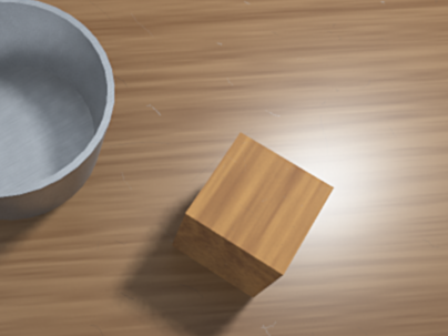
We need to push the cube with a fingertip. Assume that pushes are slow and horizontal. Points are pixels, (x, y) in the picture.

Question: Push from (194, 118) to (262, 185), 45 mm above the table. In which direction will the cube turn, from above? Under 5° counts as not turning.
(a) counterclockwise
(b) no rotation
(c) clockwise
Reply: c
